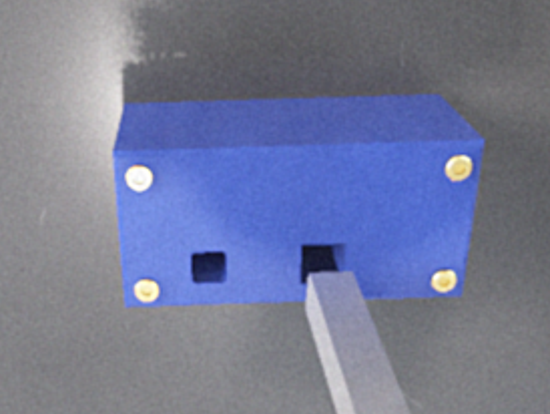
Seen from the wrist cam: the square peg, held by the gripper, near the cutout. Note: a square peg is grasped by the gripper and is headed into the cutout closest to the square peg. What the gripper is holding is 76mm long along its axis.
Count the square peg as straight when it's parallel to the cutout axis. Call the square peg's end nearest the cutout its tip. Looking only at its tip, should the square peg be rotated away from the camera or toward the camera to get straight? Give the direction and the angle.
Away from the camera, 8°

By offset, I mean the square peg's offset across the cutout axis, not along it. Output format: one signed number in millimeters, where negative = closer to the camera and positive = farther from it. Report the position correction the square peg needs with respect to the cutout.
-2

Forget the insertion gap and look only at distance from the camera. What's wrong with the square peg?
Too far from the camera.
